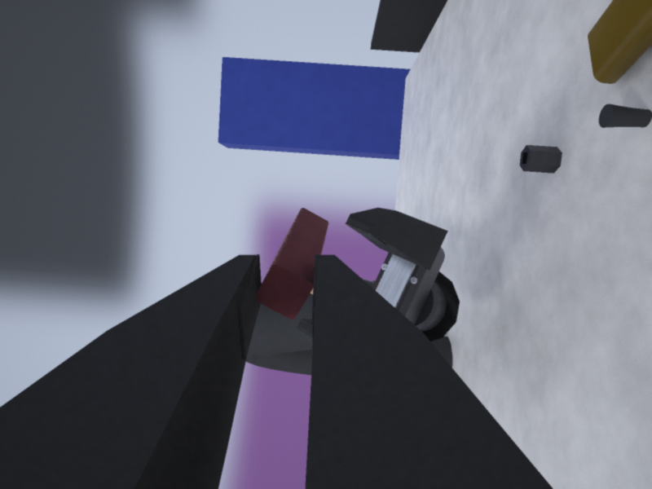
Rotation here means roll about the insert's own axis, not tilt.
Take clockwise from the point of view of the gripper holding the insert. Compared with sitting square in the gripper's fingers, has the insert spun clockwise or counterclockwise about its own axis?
Clockwise

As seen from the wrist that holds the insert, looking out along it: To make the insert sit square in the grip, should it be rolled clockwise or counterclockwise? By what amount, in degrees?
29° counterclockwise

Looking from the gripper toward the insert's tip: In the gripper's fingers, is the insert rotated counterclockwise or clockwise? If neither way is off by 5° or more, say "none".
Clockwise
